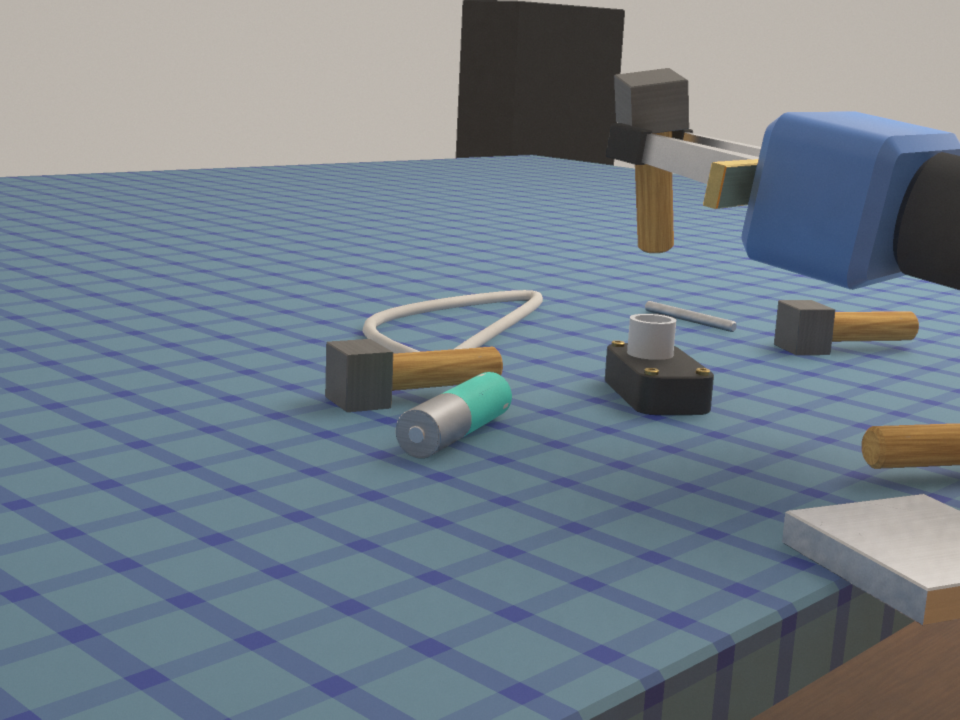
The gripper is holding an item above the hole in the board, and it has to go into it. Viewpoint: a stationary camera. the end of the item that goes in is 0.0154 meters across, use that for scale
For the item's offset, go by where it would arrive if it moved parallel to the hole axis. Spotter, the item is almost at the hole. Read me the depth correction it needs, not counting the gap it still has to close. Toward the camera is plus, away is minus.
-6.9 mm
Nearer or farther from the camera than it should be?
nearer
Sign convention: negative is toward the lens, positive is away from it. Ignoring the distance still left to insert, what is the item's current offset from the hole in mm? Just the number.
-6.9
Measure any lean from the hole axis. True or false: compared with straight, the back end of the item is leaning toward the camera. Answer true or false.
true
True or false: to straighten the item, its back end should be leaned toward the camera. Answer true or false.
false
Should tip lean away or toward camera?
toward
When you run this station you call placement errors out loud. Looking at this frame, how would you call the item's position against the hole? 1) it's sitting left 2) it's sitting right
1
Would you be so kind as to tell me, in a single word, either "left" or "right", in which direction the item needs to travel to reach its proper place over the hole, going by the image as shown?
right
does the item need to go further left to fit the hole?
no
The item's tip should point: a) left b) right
a
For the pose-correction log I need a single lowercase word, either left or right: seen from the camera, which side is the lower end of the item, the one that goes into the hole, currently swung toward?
right
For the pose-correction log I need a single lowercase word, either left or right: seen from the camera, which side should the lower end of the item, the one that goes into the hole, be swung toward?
left
